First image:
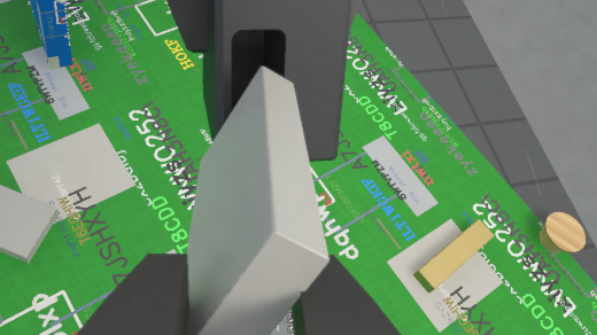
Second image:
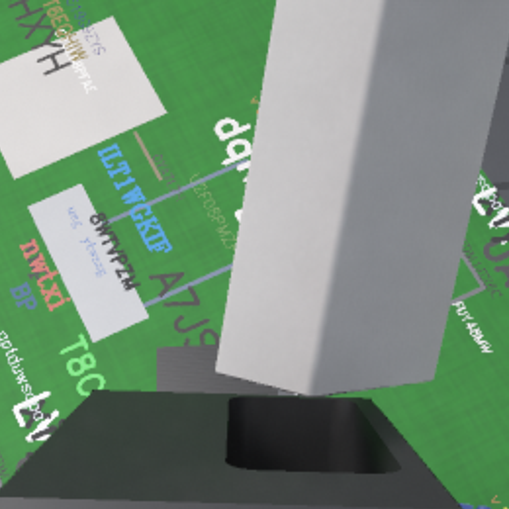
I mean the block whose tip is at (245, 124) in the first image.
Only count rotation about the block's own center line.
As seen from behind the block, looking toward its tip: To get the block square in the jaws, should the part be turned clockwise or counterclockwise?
Counterclockwise

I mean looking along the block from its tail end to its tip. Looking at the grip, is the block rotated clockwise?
Yes

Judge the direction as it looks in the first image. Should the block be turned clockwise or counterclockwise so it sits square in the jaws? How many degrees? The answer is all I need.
30° counterclockwise

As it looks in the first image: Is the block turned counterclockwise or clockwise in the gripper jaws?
Clockwise
